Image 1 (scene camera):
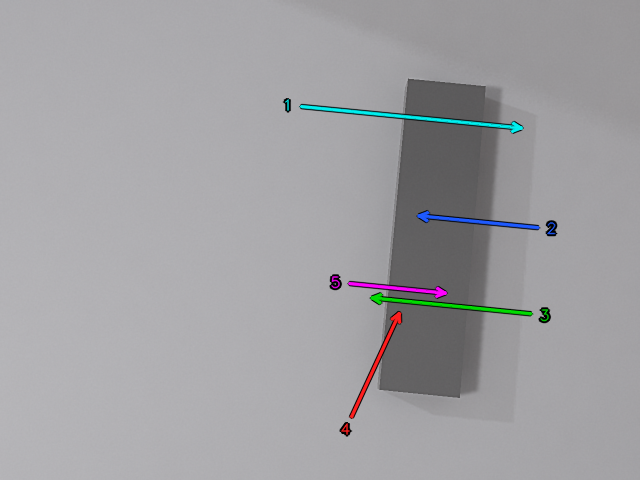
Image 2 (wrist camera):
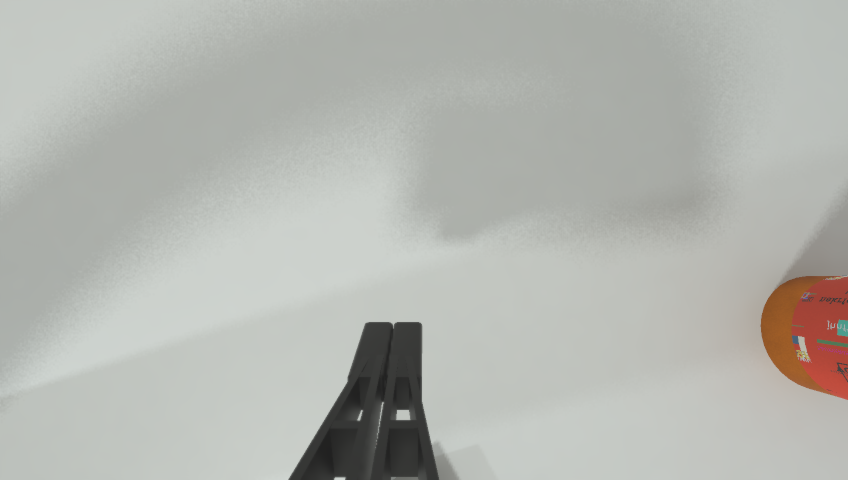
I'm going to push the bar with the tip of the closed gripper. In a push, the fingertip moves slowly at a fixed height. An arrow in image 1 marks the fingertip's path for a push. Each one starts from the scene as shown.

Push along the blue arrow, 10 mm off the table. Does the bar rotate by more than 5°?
Yes.

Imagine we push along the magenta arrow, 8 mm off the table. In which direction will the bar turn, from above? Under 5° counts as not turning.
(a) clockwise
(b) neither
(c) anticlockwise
c
